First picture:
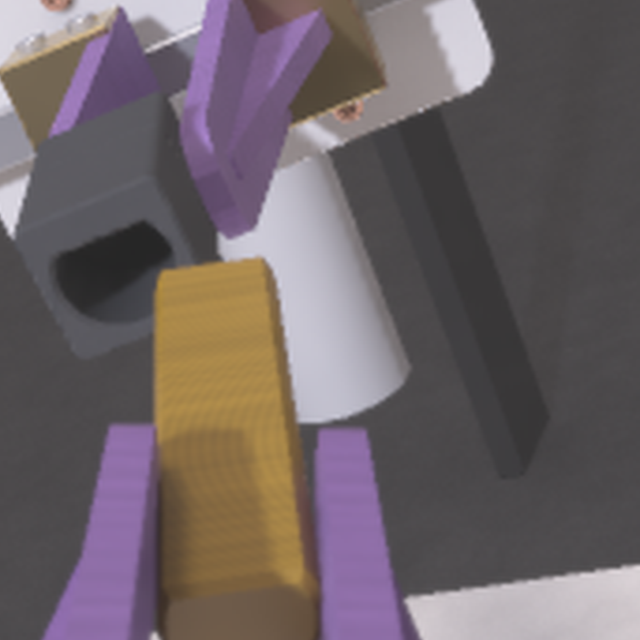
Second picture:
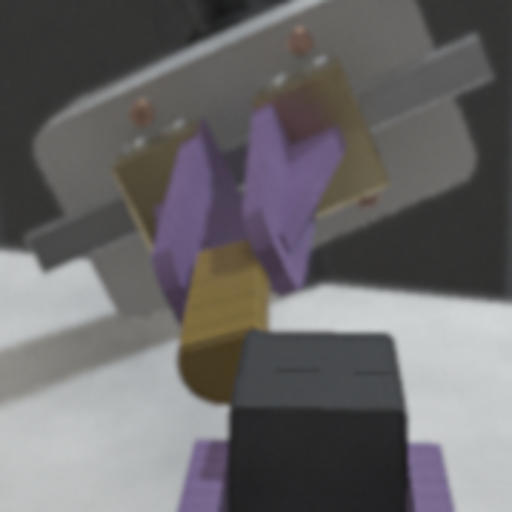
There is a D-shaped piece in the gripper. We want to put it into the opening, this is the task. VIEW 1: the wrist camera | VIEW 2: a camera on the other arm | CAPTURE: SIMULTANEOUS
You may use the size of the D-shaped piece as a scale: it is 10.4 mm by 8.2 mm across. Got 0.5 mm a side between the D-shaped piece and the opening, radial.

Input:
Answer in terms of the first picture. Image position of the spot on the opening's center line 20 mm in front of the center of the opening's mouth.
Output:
(100, 371)
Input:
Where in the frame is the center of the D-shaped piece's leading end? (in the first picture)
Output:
(216, 292)
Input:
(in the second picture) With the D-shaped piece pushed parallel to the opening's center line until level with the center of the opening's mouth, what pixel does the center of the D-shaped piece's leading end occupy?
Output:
(214, 401)
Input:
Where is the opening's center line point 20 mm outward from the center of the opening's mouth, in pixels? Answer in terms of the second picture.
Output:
(319, 346)
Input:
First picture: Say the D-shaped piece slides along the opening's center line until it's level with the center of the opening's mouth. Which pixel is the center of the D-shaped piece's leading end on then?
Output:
(218, 231)
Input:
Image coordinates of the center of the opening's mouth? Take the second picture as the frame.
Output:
(318, 401)
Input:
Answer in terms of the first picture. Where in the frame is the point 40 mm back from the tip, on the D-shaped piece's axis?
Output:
(235, 540)
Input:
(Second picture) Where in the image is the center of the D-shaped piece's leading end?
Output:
(223, 363)
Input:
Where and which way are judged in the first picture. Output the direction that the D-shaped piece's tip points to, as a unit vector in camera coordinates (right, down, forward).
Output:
[-0.05, -0.45, 0.89]
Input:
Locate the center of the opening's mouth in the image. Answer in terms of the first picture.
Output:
(115, 271)
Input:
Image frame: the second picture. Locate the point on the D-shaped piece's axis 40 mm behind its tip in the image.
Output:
(231, 278)
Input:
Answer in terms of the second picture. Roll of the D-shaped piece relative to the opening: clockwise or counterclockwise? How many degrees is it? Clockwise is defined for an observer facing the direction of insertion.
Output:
clockwise, 16 degrees
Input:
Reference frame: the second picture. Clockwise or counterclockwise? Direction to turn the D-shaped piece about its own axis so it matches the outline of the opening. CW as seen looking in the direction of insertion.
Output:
counterclockwise
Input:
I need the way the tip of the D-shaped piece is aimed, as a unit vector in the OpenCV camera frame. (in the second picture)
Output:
[0.05, 0.31, -0.95]
